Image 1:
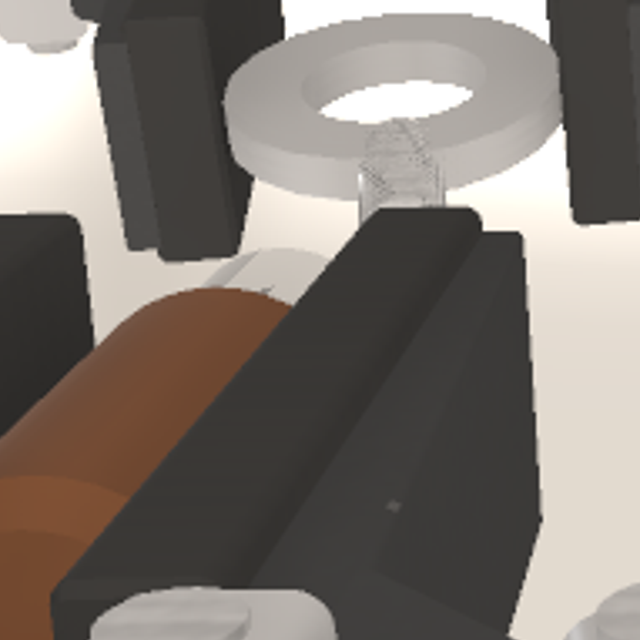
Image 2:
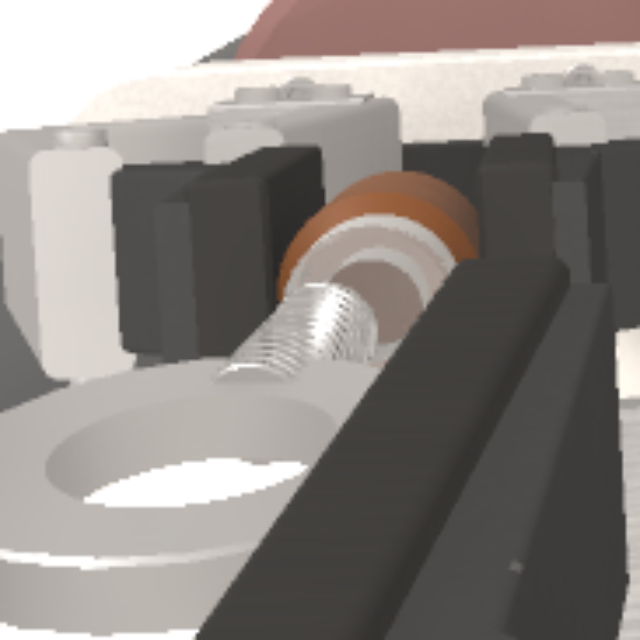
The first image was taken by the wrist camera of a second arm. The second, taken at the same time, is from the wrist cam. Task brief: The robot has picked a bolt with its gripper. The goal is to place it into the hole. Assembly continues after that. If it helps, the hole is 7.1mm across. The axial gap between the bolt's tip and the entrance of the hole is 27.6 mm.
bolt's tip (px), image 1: [404, 237]
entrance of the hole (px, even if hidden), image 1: [290, 344]
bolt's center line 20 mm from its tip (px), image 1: [397, 106]
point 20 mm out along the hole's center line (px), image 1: [378, 236]
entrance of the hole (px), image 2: [370, 311]
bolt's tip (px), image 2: [329, 328]
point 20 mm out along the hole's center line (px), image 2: [346, 351]
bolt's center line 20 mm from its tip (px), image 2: [203, 474]
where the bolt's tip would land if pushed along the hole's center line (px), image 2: [364, 276]
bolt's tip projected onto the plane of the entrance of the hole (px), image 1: [290, 385]
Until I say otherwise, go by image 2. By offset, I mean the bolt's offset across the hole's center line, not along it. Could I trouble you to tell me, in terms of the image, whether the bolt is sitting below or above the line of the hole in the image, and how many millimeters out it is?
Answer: Above, 2 mm
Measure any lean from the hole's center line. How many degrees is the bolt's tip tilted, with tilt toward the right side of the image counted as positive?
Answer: 13°
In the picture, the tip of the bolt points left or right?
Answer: right
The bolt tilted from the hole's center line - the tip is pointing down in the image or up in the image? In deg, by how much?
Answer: 13° up
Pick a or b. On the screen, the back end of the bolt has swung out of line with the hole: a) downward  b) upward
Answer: a
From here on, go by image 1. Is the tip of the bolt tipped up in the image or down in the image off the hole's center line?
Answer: down
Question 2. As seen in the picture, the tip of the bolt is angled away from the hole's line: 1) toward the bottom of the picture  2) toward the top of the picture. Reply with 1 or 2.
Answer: 1
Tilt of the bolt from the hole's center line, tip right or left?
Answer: right
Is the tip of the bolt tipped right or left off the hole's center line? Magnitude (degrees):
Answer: 13° right
